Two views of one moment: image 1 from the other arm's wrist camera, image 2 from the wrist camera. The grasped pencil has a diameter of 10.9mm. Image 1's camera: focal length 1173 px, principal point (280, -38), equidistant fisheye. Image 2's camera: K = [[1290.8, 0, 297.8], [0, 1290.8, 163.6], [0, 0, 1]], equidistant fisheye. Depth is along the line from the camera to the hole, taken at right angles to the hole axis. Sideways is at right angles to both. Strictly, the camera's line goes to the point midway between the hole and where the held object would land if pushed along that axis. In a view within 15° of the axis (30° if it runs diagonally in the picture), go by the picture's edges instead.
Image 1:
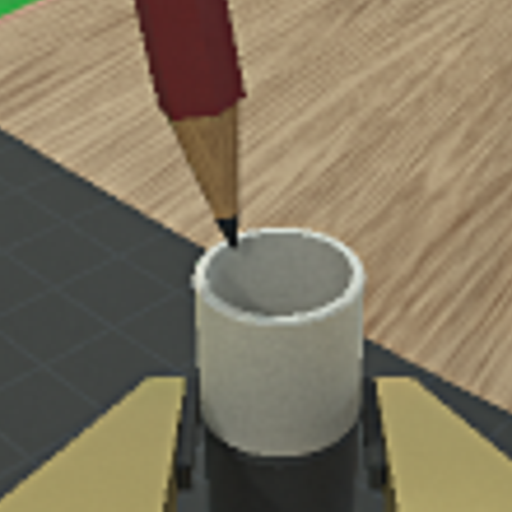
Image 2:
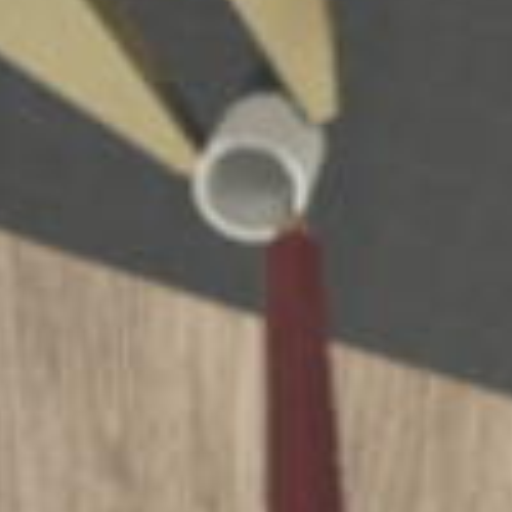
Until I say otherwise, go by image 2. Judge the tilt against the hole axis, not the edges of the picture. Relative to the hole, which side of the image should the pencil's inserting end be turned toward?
Right
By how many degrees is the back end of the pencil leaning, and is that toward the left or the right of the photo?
10°, toward the right.
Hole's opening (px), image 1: (279, 272)
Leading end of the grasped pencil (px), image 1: (233, 247)
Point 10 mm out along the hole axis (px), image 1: (278, 202)
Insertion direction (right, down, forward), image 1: [0.01, 0.94, 0.34]
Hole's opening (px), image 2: (249, 189)
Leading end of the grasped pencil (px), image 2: (288, 202)
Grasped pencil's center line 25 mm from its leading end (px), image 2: (292, 271)
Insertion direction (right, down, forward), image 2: [0.16, -0.42, 0.89]
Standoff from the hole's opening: 0.2 mm
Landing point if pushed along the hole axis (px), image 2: (289, 202)
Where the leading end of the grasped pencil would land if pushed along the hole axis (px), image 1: (233, 248)
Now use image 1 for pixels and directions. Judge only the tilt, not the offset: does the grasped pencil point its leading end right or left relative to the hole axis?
Right
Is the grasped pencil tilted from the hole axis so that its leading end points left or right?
Right
